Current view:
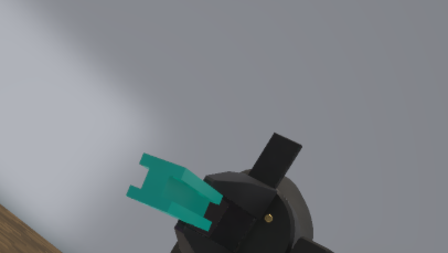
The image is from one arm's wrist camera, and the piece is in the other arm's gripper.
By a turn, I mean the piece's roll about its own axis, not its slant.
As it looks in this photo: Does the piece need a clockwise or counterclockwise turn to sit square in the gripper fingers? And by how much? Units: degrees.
Clockwise, 9 deg
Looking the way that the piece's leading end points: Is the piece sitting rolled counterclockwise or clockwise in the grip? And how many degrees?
Clockwise, 9 deg
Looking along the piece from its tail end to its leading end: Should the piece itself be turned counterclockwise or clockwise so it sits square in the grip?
Counterclockwise
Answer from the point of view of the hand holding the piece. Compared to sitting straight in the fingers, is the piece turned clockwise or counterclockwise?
Clockwise
